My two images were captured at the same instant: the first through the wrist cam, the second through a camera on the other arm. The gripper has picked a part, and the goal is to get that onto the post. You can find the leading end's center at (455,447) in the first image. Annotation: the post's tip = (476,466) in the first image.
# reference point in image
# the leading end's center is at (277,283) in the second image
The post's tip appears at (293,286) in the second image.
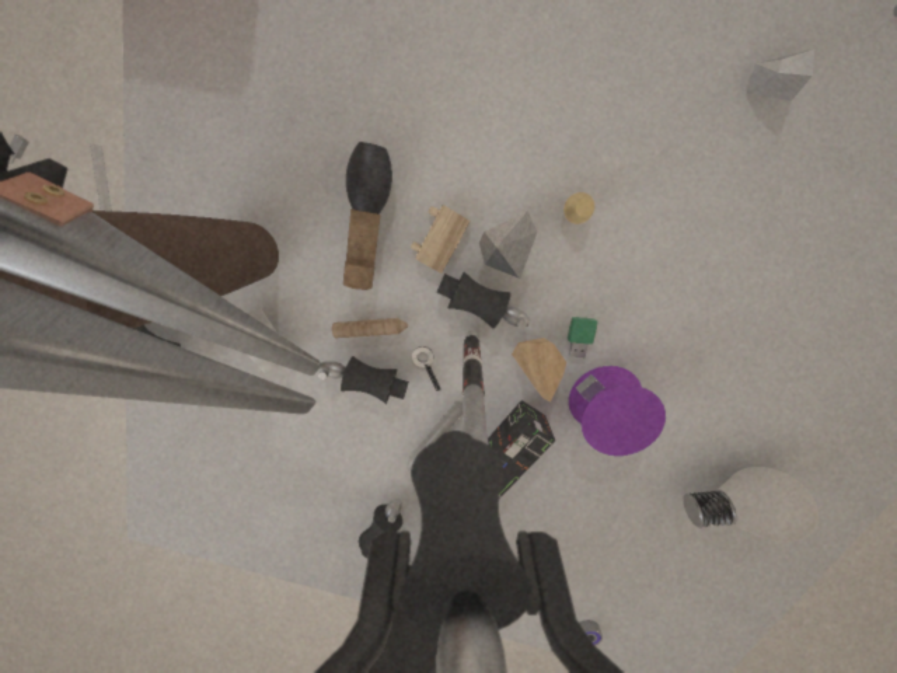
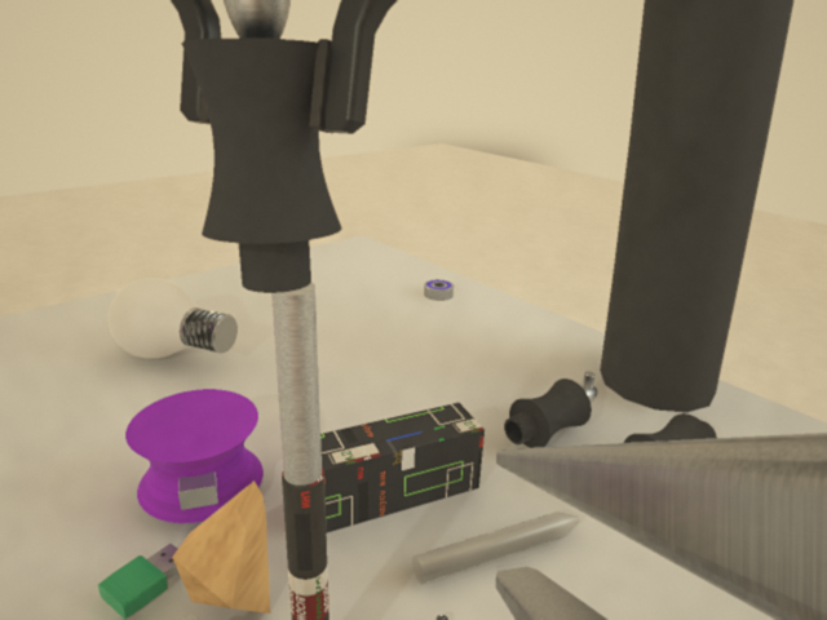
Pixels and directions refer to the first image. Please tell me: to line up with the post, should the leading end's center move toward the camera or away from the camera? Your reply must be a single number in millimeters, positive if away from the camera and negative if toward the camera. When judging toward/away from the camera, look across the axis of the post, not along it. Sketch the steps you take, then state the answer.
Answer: The first image: leading end at (455,447), post at (476,466)
The second image: leading end at (277,283), post at (293,286)
Let g be the gap along the axis, d the offset away from the first image's camera, and s the offset to the right in the first image
s ≈ -7.6 mm
In the first image it looks -6.3 mm out along the axis: 0.64 g + 0.77 d + 0.03 s = -6.3
In the second image it looks 0.8 mm out along the axis: 0.93 g + 0.28 d + 0.25 s = 0.8
Solving: g = 7.0 mm, d = -13.7 mm
=> 13.7
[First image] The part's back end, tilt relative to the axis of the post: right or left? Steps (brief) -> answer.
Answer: Leading end at (455,447)
50 mm back along its center line: (467,610)
If it were straight, that would be at (447,597)
The difference has a component of 20.1 px right
At about 4.75 px/mm, that's 20.1 / 4.75 = 4.2 mm
Its back end leans asin(4.2 / 50) = 5° that way, so its leading end points left
=> right
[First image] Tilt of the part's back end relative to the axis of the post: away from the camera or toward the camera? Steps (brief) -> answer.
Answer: Leading end at (455,447)
50 mm back along its center line: (467,610)
If it were straight, that would be at (447,597)
The difference has a component of 13.4 px away from the camera
At about 3.31 px/mm, that's 13.4 / 3.31 = 4.0 mm
Its back end leans asin(4.0 / 50) = 5° that way, so its leading end points toward the camera
=> away
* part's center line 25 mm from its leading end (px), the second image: (268,166)
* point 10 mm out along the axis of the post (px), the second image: (291,248)
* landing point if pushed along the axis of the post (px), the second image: (279,313)
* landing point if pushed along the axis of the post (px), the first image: (455,435)
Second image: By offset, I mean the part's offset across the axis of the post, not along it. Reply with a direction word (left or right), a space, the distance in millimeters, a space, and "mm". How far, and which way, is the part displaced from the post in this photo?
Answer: left 3.6 mm
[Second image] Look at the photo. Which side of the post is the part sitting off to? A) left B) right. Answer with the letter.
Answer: A
